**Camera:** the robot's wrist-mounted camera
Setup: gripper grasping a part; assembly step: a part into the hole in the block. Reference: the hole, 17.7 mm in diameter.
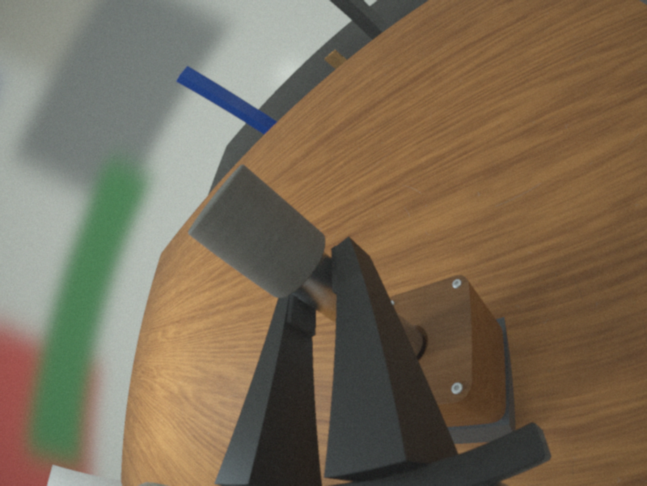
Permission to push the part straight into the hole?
Yes. It's lined up and straight, so guide it straight in.

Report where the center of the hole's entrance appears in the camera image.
[407, 346]

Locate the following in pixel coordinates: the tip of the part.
[405, 345]

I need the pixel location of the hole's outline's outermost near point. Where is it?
[419, 355]

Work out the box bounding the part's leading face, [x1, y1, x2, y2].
[389, 327, 422, 363]

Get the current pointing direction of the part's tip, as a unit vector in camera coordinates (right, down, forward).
[0.69, 0.59, 0.42]

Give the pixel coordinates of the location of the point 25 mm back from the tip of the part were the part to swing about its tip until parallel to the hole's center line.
[371, 320]

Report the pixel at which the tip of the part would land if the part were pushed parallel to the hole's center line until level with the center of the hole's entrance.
[407, 346]

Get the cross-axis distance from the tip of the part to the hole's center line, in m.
0.0001
